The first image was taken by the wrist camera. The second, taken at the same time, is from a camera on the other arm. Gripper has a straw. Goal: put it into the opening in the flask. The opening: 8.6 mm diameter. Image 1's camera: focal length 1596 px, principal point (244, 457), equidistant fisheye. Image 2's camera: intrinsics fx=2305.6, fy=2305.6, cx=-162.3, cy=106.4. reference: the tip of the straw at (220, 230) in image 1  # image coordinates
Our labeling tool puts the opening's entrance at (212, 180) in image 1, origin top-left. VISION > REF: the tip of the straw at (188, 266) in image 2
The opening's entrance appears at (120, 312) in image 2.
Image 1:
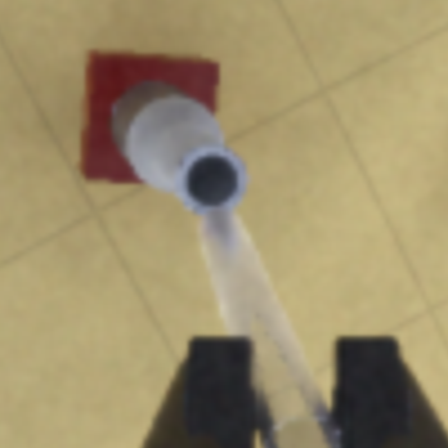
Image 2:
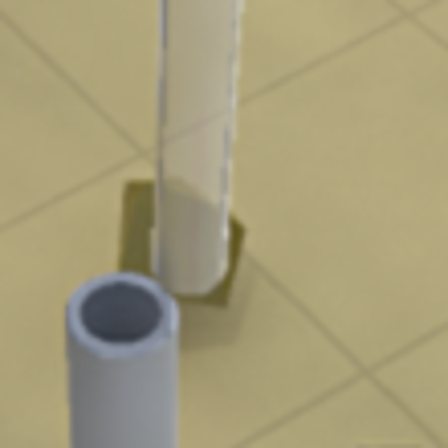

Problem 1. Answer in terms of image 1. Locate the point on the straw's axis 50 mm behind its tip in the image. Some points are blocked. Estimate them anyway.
(248, 301)
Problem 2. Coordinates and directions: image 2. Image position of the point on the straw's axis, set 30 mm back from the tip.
(197, 75)
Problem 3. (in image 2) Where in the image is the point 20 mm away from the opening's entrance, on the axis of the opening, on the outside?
(118, 182)
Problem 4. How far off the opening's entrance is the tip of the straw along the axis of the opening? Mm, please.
5.5 mm
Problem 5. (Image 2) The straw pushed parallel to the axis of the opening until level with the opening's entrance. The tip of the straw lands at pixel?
(188, 300)
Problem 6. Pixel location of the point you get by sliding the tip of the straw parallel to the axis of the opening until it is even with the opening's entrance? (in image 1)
(215, 224)
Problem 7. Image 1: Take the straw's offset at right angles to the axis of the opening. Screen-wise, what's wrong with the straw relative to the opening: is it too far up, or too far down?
It's too far down on the screen.
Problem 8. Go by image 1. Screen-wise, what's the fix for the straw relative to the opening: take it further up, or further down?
Take it further up on the screen.
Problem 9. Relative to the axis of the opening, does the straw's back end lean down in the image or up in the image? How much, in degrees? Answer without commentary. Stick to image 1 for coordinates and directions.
0°
